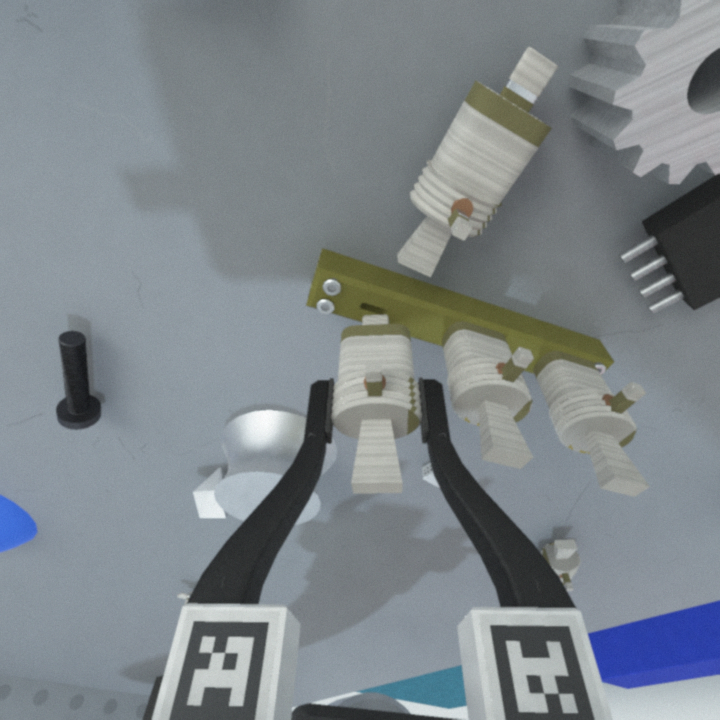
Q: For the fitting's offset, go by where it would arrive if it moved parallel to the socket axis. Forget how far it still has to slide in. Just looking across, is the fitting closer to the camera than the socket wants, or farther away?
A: farther away

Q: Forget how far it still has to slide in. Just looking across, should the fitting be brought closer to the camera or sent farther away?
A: closer

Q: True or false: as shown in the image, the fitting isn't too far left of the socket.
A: True

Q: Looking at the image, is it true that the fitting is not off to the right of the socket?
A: No

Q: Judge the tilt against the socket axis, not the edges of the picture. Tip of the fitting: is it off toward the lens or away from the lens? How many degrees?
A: Toward the lens, 7°

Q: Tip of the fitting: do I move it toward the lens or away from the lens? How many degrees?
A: Away from the lens, 7°

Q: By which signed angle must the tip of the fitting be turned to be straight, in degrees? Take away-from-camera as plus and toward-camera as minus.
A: +7°

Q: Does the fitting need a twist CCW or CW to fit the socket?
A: It needs a 23° twist CW.

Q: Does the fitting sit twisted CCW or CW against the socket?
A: It sits twisted 23° CCW.

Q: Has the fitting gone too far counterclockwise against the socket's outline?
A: Yes
